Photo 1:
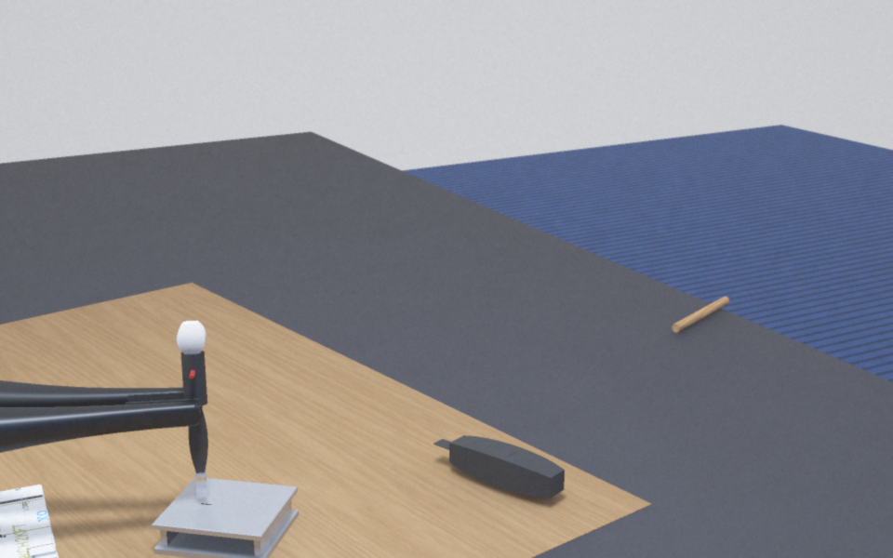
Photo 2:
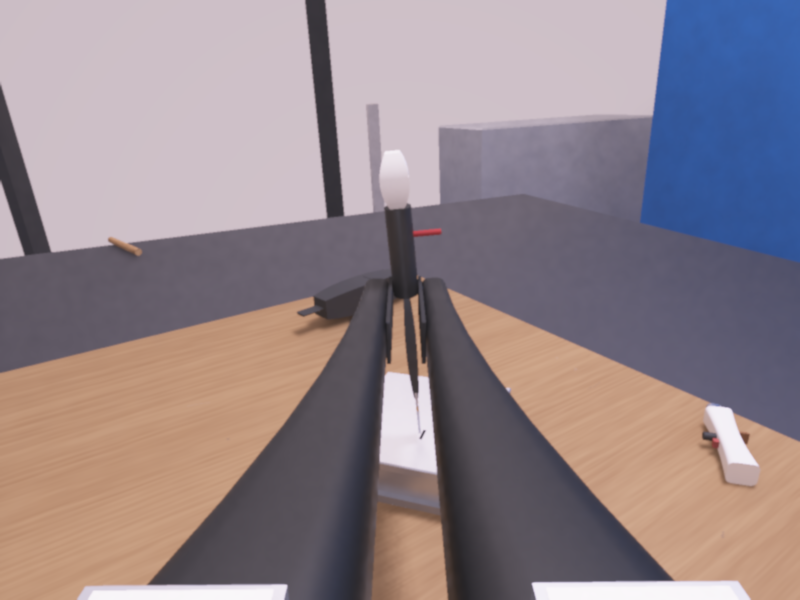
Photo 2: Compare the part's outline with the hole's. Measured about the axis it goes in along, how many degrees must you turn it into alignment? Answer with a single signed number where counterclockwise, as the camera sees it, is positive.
-19 degrees
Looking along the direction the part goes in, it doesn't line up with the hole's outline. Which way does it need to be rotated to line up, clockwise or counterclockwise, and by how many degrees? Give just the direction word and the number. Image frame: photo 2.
clockwise 19
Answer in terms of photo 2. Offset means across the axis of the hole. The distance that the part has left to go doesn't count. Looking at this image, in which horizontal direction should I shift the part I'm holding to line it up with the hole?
To the right.
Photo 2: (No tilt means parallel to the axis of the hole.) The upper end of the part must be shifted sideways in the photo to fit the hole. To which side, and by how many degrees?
Right, 3°
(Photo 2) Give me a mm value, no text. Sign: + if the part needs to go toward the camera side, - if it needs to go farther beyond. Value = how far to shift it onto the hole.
-1.5
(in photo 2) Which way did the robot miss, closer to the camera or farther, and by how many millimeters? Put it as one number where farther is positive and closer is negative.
-1.5 mm
